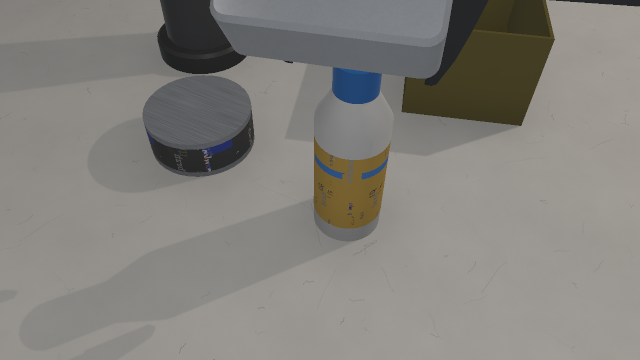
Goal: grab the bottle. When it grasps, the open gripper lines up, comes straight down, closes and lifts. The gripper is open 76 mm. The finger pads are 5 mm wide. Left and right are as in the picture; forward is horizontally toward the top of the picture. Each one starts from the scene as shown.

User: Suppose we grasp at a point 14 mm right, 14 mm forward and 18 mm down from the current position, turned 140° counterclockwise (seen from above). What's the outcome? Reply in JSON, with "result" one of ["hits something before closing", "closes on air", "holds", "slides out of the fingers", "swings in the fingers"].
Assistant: {"result": "closes on air"}

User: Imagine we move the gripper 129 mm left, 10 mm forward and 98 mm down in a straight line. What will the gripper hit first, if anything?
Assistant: The bottle

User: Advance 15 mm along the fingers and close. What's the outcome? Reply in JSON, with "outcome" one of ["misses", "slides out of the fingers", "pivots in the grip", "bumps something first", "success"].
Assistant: {"outcome": "success"}

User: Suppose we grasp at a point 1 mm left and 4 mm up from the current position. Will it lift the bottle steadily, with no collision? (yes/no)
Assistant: yes

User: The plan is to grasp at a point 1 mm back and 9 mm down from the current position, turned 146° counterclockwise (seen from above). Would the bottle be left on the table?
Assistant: No

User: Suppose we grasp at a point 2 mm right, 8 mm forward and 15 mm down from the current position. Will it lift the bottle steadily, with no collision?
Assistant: No

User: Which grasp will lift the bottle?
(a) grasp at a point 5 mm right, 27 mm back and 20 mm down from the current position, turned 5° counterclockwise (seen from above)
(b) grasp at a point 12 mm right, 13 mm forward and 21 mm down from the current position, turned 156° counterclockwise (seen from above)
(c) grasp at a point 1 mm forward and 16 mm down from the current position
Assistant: (c)

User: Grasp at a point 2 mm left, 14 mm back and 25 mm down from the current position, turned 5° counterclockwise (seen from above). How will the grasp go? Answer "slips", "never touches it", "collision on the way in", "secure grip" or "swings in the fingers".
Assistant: slips
